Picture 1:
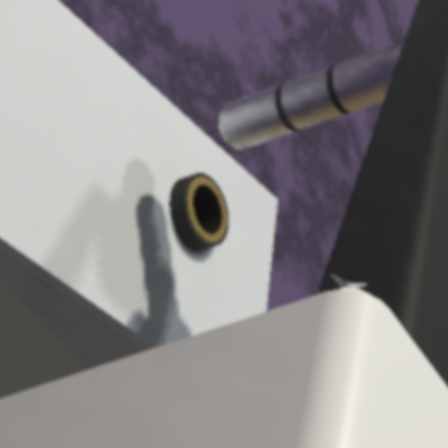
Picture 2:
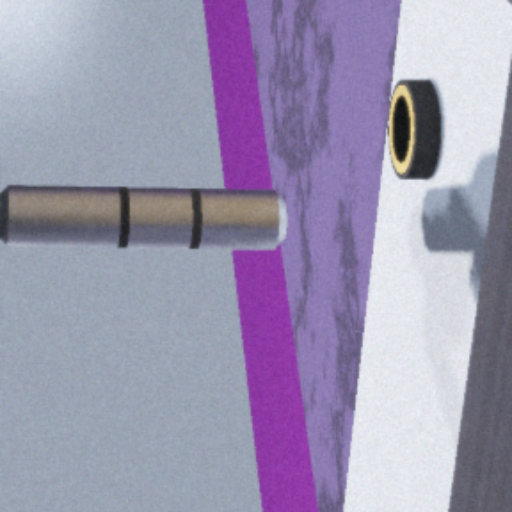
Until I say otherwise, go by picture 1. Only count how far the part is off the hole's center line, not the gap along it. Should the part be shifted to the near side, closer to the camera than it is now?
No

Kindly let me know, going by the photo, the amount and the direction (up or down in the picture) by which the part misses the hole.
Up, 9.3 mm

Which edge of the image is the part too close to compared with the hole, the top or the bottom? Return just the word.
top
